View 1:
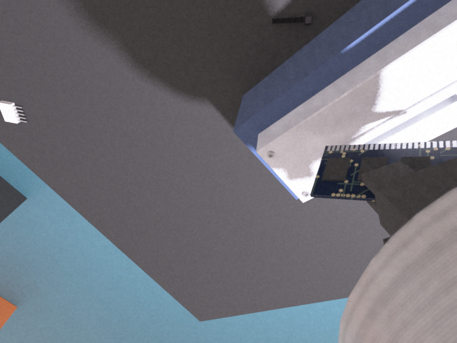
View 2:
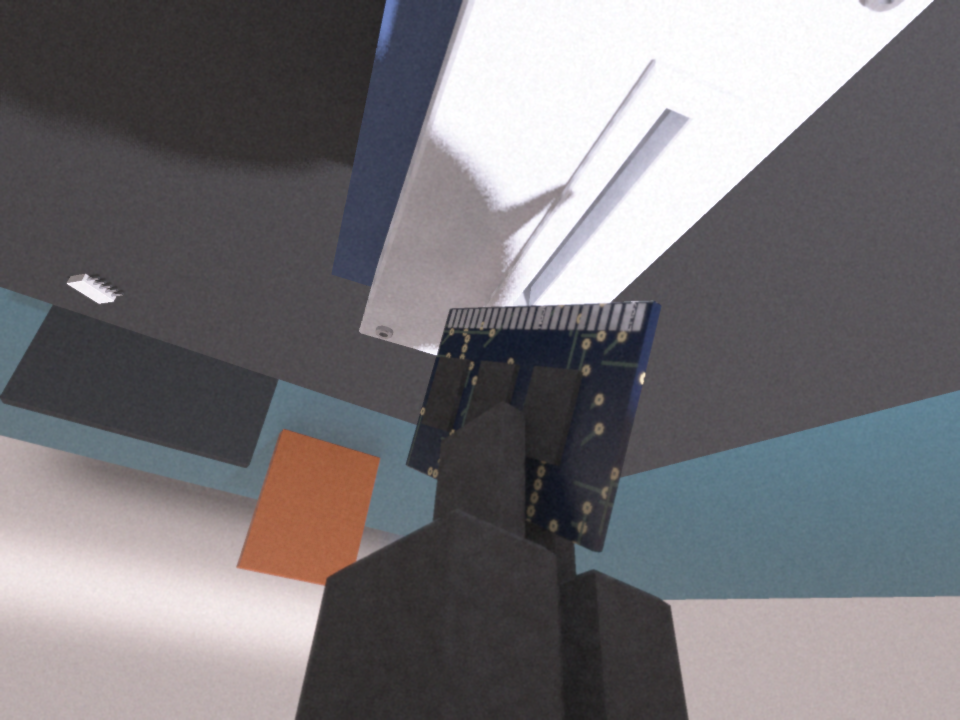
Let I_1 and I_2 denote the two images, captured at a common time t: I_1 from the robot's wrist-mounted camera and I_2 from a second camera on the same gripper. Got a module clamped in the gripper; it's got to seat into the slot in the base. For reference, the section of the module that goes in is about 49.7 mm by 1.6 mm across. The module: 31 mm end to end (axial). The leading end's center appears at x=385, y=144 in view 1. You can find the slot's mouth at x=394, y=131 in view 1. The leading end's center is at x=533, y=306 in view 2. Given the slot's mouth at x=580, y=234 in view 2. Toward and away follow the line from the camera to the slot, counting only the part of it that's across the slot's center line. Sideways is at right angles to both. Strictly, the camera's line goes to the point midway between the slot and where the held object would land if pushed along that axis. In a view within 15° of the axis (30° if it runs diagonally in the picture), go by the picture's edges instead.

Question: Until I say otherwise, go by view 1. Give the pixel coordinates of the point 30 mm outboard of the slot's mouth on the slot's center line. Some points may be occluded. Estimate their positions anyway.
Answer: x=421, y=168
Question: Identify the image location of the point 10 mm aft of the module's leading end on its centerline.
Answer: x=382, y=160
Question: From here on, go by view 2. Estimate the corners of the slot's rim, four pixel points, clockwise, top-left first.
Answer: x=665, y=109, x=690, y=119, x=528, y=311, x=511, y=306
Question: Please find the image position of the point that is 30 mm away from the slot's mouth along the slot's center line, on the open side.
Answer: x=566, y=402
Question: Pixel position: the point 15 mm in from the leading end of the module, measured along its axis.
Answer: x=508, y=397
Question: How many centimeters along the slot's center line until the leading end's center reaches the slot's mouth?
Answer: 1.22 cm
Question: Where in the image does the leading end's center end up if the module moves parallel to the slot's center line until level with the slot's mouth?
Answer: x=540, y=246
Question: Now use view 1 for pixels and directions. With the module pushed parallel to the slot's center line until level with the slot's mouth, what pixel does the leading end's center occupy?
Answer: x=377, y=131
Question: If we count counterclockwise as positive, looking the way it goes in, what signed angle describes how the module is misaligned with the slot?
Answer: -20.1°
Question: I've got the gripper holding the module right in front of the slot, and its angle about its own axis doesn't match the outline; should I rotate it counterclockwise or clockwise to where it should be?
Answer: Rotate it 20.1° counterclockwise.
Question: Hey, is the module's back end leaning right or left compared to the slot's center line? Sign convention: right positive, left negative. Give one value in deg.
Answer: -21.6
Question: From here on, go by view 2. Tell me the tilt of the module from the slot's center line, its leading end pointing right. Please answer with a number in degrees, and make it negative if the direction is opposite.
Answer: 8.5
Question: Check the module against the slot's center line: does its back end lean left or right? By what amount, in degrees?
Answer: Left, 8.5°
